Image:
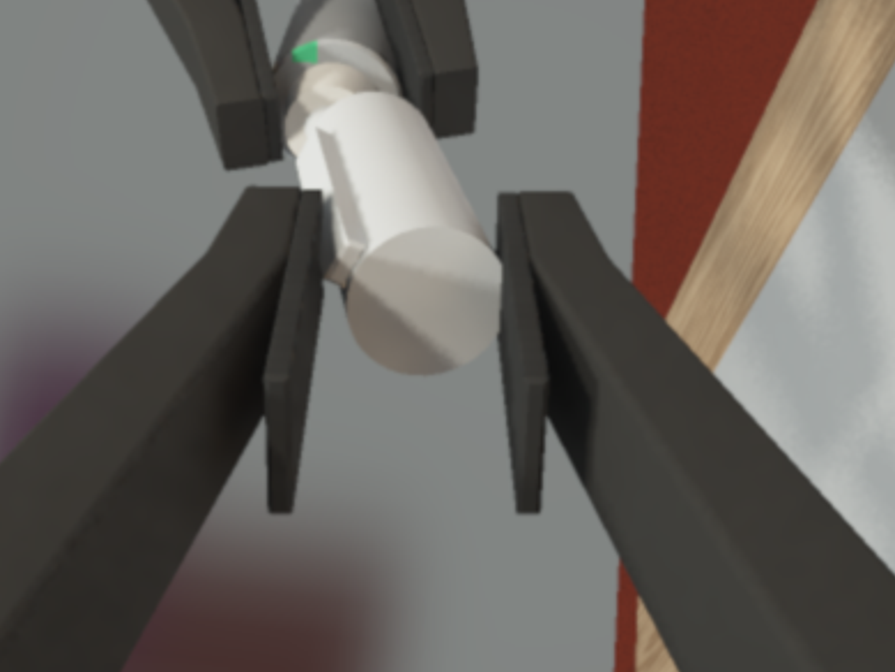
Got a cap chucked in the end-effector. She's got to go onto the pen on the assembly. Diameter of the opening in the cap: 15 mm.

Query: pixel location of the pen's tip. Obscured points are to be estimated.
x=326, y=143

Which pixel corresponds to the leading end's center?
x=370, y=151

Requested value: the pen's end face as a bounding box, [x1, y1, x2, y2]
[311, 129, 341, 158]

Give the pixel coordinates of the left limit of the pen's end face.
x=311, y=141

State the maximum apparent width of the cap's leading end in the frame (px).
126

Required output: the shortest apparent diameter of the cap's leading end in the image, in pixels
118

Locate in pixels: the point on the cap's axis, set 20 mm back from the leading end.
x=390, y=203

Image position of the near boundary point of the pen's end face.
x=328, y=129

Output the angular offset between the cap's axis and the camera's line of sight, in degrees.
20.4

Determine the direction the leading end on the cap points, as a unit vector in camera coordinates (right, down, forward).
[-0.21, -0.36, 0.91]

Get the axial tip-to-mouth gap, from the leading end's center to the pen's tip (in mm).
4.1

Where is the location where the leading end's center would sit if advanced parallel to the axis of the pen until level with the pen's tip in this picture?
x=371, y=142

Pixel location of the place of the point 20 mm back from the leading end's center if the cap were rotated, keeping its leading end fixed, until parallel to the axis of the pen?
x=365, y=202

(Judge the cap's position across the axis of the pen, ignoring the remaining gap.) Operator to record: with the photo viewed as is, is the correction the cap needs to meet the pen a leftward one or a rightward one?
Leftward

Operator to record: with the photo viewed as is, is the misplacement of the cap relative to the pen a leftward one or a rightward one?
Rightward

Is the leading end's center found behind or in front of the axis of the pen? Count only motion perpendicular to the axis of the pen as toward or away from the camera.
in front

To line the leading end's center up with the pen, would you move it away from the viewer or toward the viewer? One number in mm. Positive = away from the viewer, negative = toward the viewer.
1.2

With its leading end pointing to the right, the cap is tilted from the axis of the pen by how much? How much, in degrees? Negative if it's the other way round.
-9.0

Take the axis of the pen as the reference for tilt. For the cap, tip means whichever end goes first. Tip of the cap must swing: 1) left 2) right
2
